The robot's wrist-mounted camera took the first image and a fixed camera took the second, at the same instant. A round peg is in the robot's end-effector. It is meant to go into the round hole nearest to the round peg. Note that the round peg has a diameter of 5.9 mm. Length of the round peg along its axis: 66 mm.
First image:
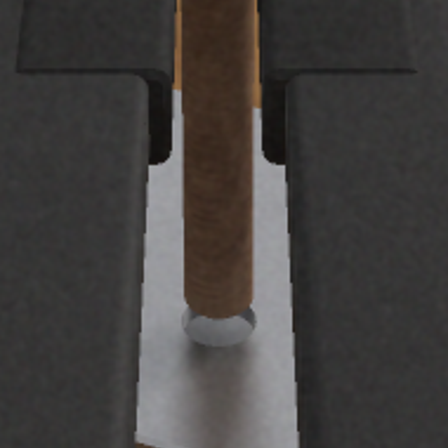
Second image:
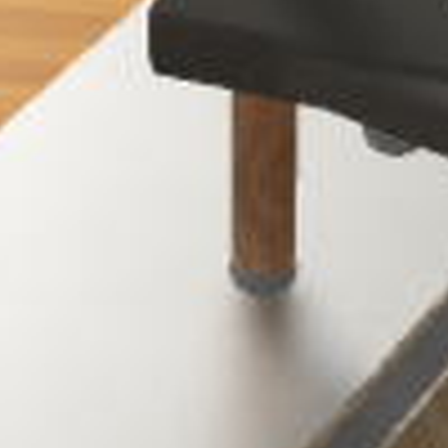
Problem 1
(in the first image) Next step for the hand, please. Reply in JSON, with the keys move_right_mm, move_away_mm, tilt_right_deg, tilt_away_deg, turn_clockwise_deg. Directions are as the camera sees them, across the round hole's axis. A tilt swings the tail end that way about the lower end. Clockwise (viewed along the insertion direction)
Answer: {"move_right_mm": 0.0, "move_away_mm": 0.0, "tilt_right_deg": 0, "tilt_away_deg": 0, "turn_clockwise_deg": 0}
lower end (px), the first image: (218, 301)
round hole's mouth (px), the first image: (218, 320)
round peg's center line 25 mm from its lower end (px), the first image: (217, 45)
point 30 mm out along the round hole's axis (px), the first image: (218, 12)
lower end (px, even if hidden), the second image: (263, 254)
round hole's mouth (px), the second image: (263, 268)
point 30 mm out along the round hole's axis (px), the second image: (263, 46)
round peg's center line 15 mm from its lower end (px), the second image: (264, 148)
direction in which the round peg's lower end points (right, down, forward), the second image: [-0.05, 0.72, 0.69]
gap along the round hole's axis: 2.0 mm
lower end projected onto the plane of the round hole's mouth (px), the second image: (263, 267)
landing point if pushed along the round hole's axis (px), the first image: (218, 320)
